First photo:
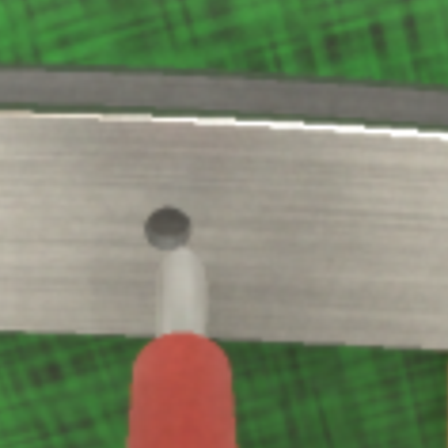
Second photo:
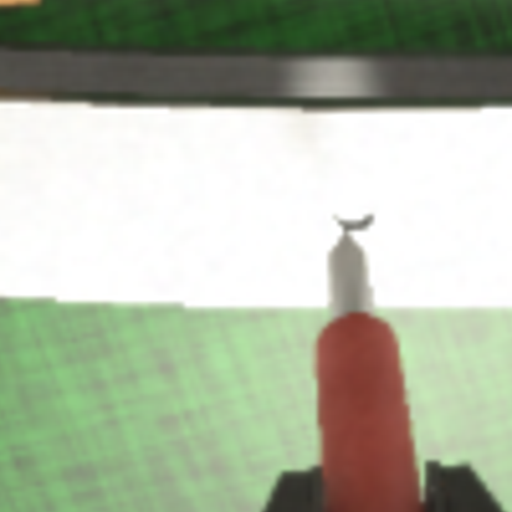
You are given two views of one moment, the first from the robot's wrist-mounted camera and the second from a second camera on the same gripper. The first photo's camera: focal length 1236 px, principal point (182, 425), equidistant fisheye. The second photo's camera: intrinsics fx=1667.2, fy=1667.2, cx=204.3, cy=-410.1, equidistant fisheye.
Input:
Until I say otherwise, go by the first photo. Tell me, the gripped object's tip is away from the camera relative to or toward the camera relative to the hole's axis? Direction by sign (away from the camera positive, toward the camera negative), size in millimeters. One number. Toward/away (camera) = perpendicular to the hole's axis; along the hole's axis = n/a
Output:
0
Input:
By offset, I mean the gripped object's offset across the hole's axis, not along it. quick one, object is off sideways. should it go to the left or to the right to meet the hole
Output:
to the left
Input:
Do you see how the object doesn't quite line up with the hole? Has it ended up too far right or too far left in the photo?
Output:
It's ended up too far right.
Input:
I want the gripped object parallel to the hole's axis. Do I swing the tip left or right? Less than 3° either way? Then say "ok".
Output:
ok
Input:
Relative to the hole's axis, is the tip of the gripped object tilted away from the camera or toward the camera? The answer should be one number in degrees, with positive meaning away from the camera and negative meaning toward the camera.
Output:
0
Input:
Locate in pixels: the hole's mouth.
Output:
(168, 229)
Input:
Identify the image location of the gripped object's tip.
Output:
(181, 247)
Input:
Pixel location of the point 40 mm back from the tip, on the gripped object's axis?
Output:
(181, 398)
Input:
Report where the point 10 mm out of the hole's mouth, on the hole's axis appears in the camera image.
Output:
(167, 257)
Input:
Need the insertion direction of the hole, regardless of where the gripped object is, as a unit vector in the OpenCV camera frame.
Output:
[0.00, -0.50, 0.87]
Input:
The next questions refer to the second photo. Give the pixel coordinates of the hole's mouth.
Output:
(354, 214)
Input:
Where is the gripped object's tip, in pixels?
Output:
(344, 233)
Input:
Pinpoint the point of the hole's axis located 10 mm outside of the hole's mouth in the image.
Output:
(358, 242)
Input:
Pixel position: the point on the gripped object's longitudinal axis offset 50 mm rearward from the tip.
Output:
(363, 408)
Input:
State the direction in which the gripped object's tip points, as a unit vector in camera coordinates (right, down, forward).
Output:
[0.04, -0.03, 1.00]
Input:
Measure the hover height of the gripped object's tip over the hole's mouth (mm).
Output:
7 mm
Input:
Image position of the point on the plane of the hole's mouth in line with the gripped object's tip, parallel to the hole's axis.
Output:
(342, 215)
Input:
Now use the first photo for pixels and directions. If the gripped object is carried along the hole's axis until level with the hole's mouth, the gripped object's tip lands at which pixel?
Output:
(181, 228)
